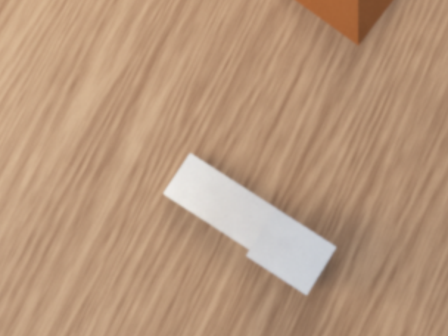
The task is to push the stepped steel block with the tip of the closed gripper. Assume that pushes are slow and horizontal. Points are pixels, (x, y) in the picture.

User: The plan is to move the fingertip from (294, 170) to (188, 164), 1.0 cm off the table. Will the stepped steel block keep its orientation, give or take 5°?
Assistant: No
